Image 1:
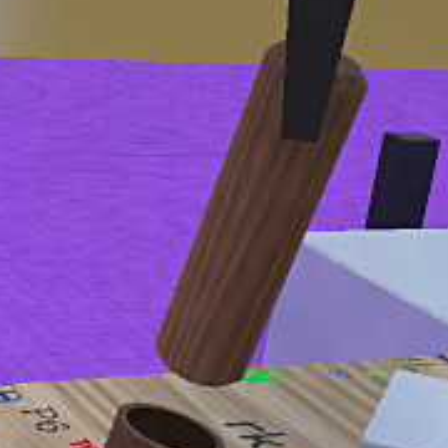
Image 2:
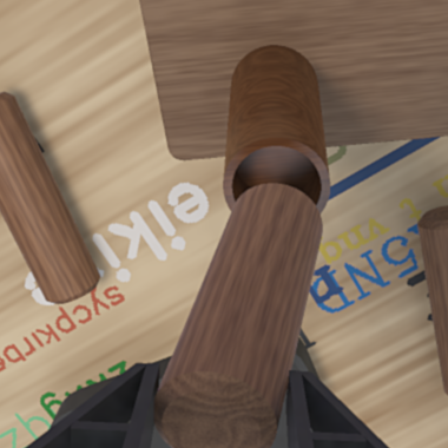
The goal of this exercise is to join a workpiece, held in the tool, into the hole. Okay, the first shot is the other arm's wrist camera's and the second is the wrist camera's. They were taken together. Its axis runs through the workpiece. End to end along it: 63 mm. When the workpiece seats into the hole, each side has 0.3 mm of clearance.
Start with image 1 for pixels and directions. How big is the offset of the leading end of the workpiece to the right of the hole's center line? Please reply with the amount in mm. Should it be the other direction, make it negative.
0
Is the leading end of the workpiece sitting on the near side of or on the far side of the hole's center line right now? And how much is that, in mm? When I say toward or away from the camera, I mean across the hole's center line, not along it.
0 mm
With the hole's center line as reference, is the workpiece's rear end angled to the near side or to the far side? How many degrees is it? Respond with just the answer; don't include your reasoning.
9° to the near side
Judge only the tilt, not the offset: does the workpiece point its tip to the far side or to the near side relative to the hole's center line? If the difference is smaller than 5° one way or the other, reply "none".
Far side
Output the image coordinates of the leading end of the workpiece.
(197, 365)
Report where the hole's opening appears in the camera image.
(171, 430)
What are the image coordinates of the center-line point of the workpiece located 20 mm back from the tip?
(233, 276)
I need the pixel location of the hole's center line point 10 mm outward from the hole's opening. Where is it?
(189, 385)
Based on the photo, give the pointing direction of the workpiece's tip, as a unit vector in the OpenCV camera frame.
[-0.28, 0.77, 0.57]
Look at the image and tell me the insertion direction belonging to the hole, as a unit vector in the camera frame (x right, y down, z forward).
[-0.31, 0.85, 0.43]
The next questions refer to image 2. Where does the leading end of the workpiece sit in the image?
(278, 221)
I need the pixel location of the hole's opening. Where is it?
(276, 187)
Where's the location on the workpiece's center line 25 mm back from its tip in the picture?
(256, 288)
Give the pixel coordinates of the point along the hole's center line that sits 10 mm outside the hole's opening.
(277, 210)
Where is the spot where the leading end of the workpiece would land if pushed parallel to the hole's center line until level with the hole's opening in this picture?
(277, 187)
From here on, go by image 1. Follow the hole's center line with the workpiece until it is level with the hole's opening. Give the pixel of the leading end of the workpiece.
(171, 429)
